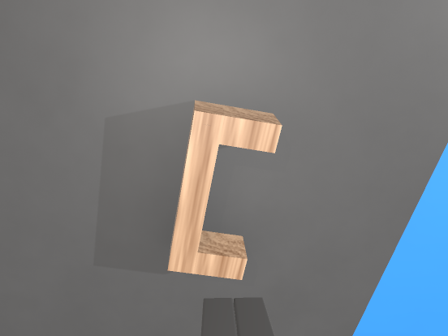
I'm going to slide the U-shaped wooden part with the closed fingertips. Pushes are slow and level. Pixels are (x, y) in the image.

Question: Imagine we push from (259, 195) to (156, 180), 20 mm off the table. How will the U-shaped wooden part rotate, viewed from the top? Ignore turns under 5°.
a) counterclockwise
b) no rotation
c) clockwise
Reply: a
